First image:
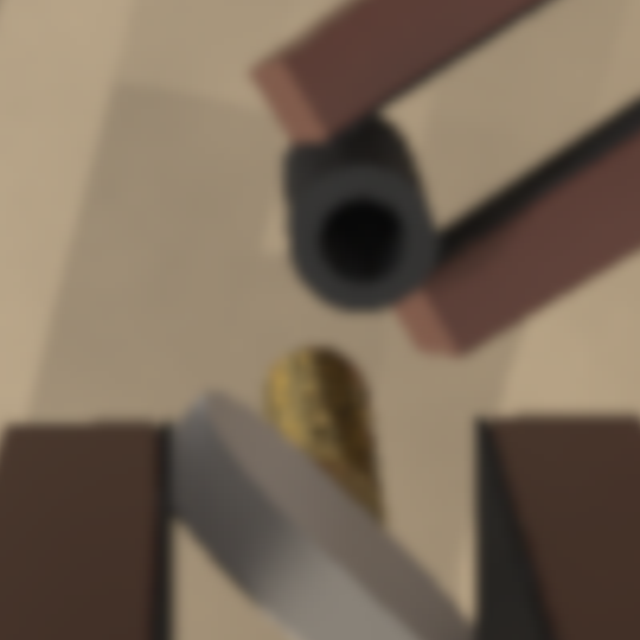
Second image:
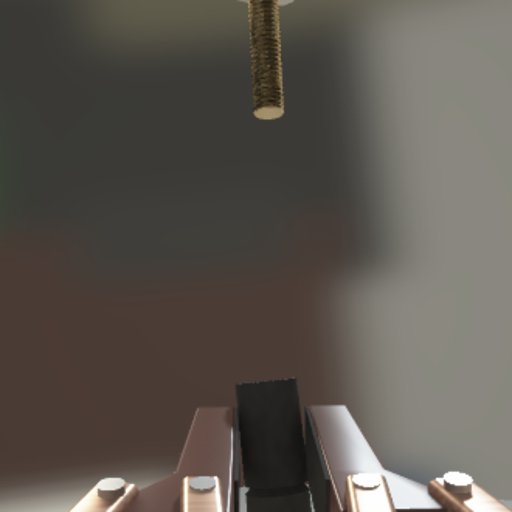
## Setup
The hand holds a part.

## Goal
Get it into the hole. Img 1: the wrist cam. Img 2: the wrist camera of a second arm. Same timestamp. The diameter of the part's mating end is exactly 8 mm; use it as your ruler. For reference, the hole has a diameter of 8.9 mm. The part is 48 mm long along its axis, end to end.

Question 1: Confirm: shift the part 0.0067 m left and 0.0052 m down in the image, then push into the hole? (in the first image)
Not yet. That move goes the wrong way. Tilt the part's tail end 3° down in the image, pivoting on its leading end. Shift the part 0.0067 m right and 0.0052 m down in the image. Then slide it straight in.
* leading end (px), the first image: (315, 397)
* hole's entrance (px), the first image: (362, 240)
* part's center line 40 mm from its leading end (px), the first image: (326, 569)
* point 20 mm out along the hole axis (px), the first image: (373, 294)
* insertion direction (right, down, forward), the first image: [-0.01, -0.13, 0.99]
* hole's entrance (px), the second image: (265, 381)
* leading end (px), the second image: (269, 113)
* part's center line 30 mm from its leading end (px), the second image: (263, 4)
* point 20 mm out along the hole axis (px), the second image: (257, 297)
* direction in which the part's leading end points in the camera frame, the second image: [0.04, 0.99, -0.13]
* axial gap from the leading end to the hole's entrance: 0.0671 m
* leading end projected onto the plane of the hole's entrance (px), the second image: (298, 377)
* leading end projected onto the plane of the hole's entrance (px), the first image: (293, 188)
